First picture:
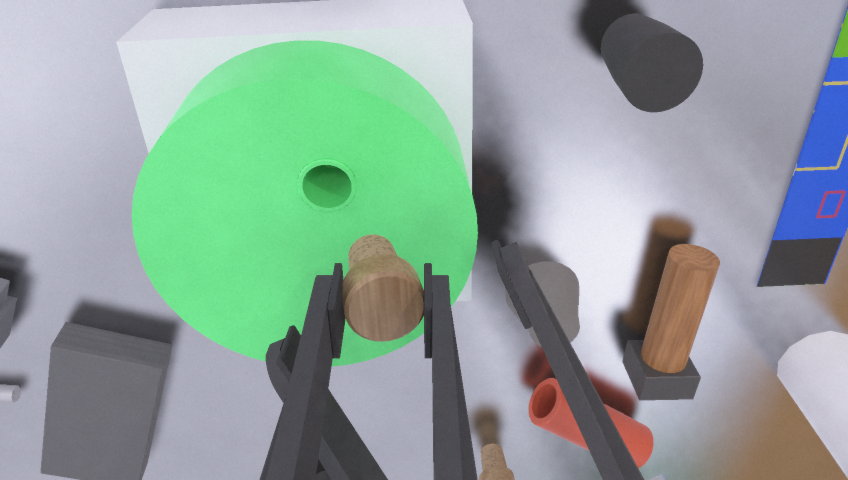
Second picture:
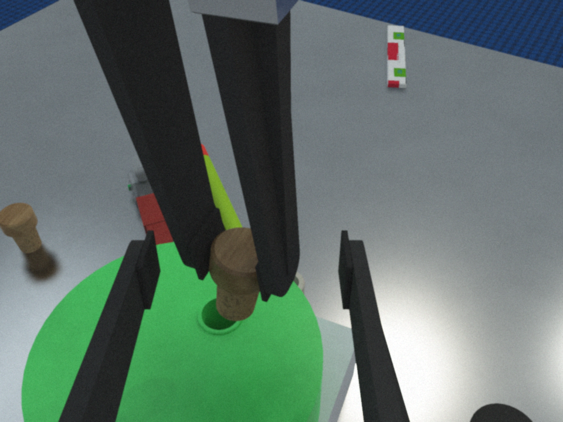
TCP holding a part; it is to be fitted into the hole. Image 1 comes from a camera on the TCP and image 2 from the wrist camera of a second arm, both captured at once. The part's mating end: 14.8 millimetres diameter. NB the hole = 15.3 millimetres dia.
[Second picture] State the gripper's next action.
Swing the part's back end 10° left, pivoting on its tip. Shift the part 5.8 mm left and 15.1 mm to the far side. Then push it straight in.

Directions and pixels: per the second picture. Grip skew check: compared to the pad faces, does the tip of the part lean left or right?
Left
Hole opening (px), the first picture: (327,186)
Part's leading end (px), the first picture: (371,255)
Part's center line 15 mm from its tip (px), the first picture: (378,281)
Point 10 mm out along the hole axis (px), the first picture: (324,202)
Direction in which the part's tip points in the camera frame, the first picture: [-0.20, -0.44, 0.87]
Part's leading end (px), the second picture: (235,304)
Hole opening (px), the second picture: (220,313)
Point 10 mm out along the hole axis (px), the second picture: (218,298)
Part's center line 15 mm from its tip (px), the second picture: (240,277)
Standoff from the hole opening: 25.6 mm
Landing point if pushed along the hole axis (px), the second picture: (240,343)
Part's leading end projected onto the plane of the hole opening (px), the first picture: (372,209)

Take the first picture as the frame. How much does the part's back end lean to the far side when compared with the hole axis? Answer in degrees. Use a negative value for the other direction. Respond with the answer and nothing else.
-7

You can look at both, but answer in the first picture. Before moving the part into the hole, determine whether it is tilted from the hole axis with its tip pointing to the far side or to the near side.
Far side
